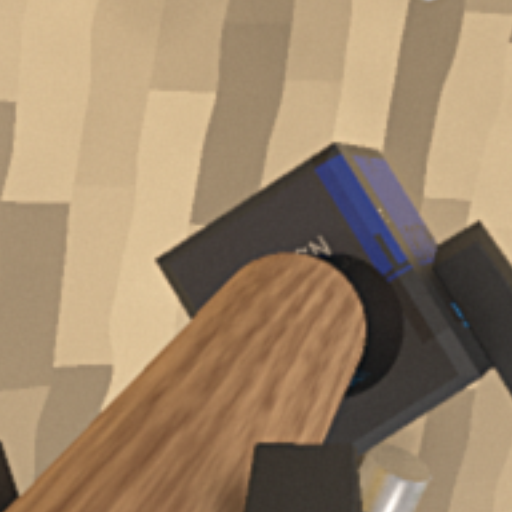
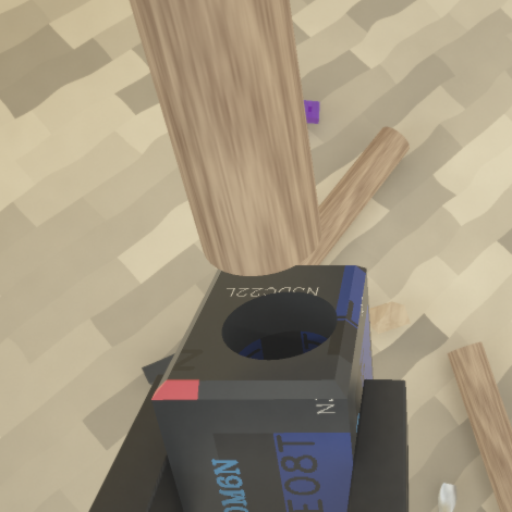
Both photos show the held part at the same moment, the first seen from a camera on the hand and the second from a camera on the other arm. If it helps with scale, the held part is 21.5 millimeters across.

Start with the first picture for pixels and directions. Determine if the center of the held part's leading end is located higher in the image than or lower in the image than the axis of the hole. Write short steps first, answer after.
Tip at [289, 328], hole at [332, 326]
Gap along the axis ≈ 18.1 mm
Pushed straight in, it lands at [317, 319]
Its miss has a component of 6.7 px toward the top of the picture
Scale that way ≈ 6.64 px/mm
Offset = 6.7 / 6.64 = 1.0 mm
Answer: Higher
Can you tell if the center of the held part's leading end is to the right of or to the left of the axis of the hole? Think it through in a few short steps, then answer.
Tip at [289, 328], hole at [332, 326]
Gap along the axis ≈ 18.1 mm
Pushed straight in, it lands at [317, 319]
Its miss has a component of 15.2 px to the left
Scale that way ≈ 6.47 px/mm
Offset = 15.2 / 6.47 = 2.3 mm
Answer: Left
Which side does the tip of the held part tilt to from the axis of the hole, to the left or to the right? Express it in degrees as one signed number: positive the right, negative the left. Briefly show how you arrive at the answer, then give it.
Tip at [289, 328]
50 mm back along its center line: [222, 427]
If it were straight, that would be at [183, 363]
The difference has a component of 37.5 px to the right
At about 8.82 px/mm, that's 37.5 / 8.82 = 4.3 mm
Its tail end leans asin(4.3 / 50) = 5° that way, so its tip points to the left
Answer: -5
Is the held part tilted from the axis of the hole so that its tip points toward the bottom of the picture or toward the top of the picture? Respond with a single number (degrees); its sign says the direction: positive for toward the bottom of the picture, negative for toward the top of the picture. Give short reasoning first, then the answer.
Tip at [289, 328]
50 mm back along its center line: [222, 427]
If it were straight, that would be at [183, 363]
The difference has a component of 63.9 px toward the bottom of the picture
At about 9.14 px/mm, that's 63.9 / 9.14 = 7.0 mm
Its tail end leans asin(7.0 / 50) = 8° that way, so its tip points toward the top of the picture
Answer: -8
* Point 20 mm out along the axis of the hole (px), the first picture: [302, 336]
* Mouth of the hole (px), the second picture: [280, 323]
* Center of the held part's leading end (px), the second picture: [263, 236]
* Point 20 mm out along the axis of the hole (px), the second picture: [267, 233]
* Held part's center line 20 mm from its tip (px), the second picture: [242, 142]
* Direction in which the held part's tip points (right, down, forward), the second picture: [0.00, 0.76, 0.65]
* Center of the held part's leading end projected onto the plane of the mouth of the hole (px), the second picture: [275, 316]
